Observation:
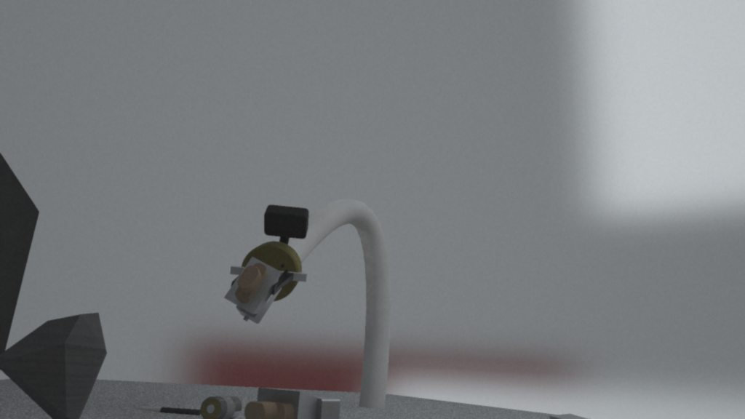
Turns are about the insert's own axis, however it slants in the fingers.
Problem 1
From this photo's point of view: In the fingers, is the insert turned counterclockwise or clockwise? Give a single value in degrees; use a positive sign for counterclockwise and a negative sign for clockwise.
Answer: -23.7
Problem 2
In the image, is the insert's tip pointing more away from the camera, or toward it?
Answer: toward
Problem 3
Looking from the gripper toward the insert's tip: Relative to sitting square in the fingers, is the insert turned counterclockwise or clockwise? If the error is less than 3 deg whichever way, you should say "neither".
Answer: counterclockwise
